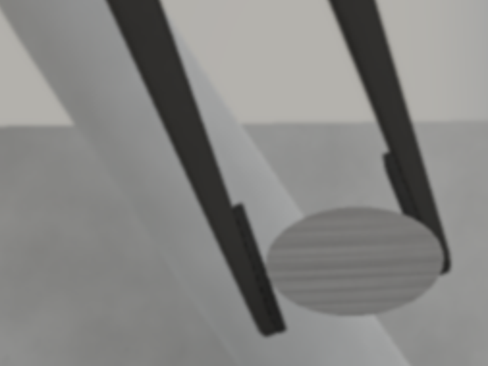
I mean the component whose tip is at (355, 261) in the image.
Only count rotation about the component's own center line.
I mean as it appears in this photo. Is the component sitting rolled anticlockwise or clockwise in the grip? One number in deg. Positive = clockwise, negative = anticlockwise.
17
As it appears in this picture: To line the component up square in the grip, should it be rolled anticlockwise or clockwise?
anticlockwise
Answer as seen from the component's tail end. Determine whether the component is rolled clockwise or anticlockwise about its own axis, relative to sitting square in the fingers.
anticlockwise
